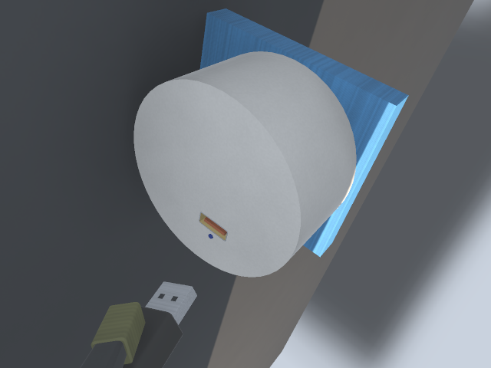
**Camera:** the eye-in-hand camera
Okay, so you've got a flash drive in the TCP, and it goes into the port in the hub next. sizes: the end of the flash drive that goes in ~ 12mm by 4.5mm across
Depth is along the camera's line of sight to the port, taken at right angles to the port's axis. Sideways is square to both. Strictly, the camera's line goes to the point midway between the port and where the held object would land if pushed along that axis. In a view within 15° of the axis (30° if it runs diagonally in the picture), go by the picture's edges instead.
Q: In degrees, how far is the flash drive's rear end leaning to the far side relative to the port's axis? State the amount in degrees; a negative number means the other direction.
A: -2
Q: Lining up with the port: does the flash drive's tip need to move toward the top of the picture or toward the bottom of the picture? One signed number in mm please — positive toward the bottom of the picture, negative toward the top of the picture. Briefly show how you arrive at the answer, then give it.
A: Tip at (180, 288), port at (213, 226)
Gap along the axis ≈ 23.2 mm
Pushed straight in, it lands at (226, 248)
Its miss has a component of 25.5 px toward the bottom of the picture
Scale that way ≈ 2.8 px/mm
Offset = 25.5 / 2.8 = 9.1 mm
Answer: -9.1
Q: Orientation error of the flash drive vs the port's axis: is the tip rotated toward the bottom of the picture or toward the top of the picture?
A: up
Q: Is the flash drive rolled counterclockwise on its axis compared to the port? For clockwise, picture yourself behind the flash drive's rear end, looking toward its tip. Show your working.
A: Across its tip, its midline runs from (166, 285) to (195, 290)
Matched to the port, that would run from (164, 279) to (196, 296)
So it's rolled about 29° counterclockwise
Answer: yes
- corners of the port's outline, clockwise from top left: (201, 212), (227, 231), (225, 240), (199, 221)
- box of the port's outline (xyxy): [199, 212, 227, 240]
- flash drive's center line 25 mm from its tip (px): (132, 357)
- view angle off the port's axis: 55°
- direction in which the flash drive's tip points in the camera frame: [0.42, -0.59, 0.69]
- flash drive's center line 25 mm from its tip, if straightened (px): (116, 342)
